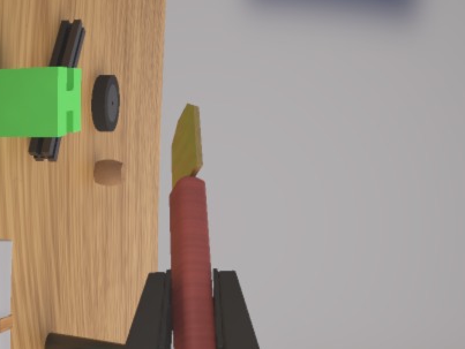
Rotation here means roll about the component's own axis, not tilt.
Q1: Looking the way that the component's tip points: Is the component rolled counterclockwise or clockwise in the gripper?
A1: clockwise

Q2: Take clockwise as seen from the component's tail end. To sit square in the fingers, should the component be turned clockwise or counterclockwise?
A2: counterclockwise

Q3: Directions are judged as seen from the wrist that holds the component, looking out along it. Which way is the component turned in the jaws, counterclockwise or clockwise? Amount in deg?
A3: clockwise, 22°
